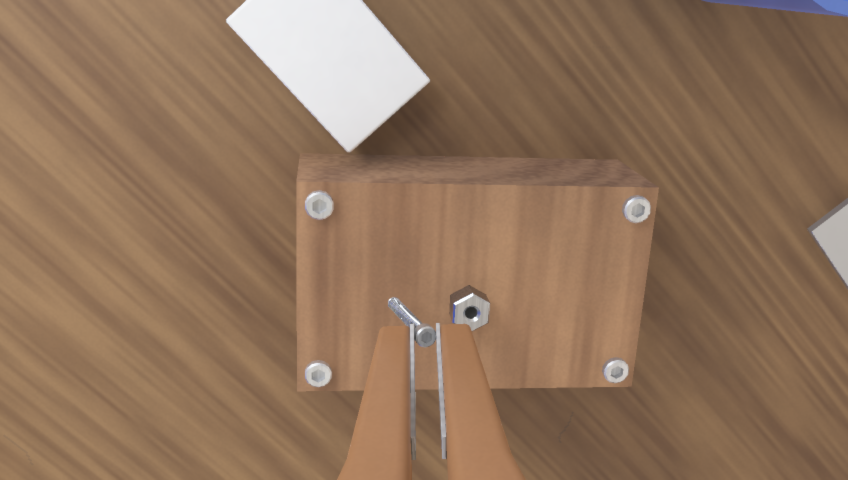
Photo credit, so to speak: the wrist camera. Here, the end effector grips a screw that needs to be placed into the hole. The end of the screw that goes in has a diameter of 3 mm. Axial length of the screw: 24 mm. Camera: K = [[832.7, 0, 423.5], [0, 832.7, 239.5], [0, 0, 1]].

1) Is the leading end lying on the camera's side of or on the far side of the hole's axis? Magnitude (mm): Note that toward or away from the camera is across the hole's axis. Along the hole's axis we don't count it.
Camera's side, 12.3 mm
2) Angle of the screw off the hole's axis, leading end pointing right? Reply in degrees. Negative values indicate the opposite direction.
-13.1
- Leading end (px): [393, 302]
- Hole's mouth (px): [471, 313]
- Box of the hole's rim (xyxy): [465, 307, 478, 319]
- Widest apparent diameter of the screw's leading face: 12 px
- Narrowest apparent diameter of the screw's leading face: 11 px
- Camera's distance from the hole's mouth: 21.0 cm
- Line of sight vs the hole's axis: 25.4 deg
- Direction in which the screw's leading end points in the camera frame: [-0.32, -0.23, 0.92]
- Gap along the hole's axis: 7.1 mm
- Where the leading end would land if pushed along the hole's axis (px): [391, 291]
